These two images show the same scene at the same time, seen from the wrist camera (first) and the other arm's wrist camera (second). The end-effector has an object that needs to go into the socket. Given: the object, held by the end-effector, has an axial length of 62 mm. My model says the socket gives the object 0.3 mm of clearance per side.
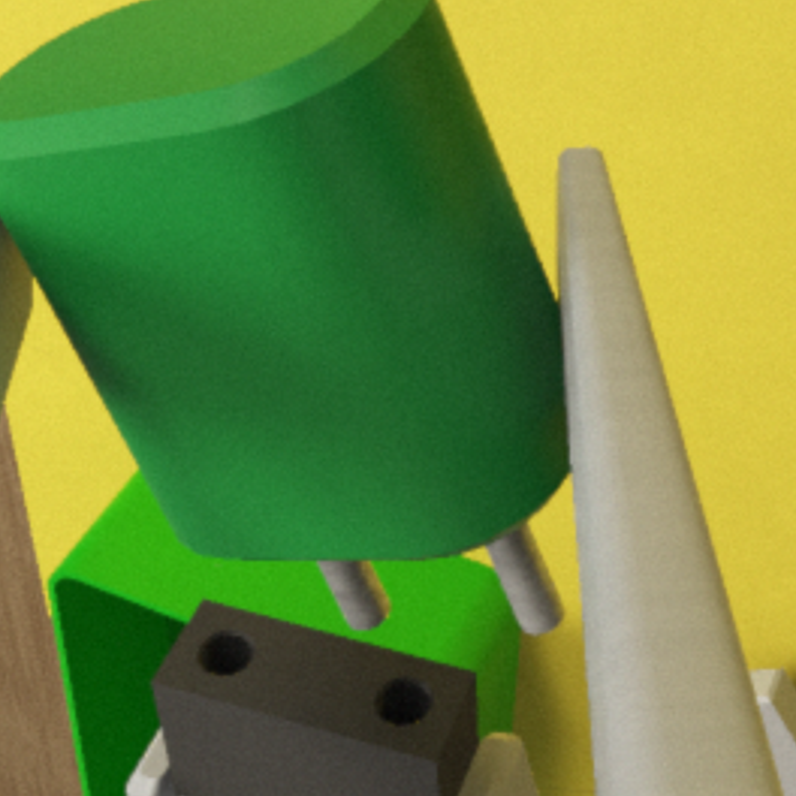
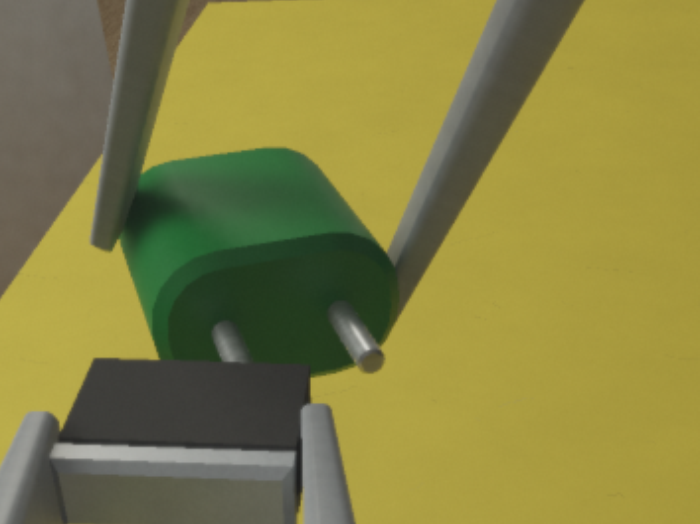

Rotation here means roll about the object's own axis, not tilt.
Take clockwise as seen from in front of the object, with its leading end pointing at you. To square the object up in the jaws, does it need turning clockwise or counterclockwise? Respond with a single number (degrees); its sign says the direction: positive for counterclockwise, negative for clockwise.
-24
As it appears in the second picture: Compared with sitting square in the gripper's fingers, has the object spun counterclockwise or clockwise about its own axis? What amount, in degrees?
24° counterclockwise
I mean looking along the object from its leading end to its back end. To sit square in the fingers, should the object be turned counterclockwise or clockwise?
Clockwise
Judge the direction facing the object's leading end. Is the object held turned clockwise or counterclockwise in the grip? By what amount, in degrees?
24° counterclockwise
